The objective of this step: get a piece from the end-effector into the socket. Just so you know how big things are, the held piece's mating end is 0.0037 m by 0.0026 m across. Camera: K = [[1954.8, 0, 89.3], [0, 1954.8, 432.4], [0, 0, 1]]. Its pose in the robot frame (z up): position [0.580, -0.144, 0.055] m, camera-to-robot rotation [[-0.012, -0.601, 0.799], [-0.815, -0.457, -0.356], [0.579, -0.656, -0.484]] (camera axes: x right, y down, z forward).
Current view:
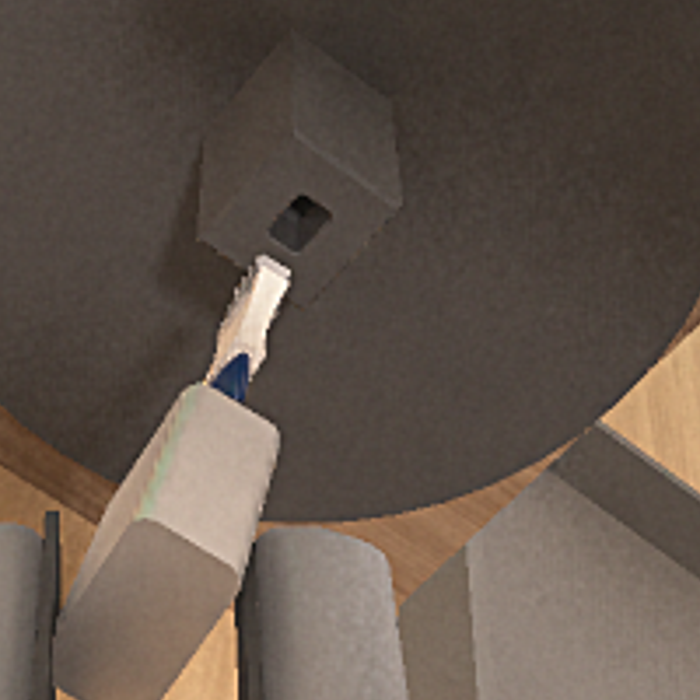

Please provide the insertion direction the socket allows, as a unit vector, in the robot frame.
[0.99, -0.11, 0.00]

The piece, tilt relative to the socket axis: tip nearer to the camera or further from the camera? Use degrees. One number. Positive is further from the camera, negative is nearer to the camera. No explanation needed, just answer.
10

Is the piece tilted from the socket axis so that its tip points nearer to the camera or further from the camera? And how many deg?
10° further

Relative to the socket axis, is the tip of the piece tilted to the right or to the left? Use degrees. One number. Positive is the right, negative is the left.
6

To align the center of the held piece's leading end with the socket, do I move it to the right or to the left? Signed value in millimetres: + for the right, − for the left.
3

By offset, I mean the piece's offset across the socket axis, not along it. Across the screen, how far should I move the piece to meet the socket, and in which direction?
3 mm to the right

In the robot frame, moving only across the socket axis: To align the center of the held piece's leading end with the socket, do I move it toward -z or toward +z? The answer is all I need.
+z

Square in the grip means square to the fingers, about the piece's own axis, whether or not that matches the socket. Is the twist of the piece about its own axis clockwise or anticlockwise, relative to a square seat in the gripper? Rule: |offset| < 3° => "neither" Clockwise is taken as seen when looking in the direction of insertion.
clockwise

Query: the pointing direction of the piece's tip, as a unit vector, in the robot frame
[0.95, -0.30, -0.06]

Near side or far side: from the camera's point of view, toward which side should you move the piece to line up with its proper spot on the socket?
Far side

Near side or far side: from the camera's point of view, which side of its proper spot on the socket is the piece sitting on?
Near side

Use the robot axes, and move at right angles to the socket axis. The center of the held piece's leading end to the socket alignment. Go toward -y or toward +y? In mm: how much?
3 mm -y
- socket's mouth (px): (298, 225)
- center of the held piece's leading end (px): (262, 282)
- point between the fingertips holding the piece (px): (148, 557)
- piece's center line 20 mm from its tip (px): (223, 389)
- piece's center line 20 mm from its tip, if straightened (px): (261, 438)
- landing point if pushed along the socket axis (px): (263, 211)
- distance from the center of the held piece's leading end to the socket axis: 3 mm
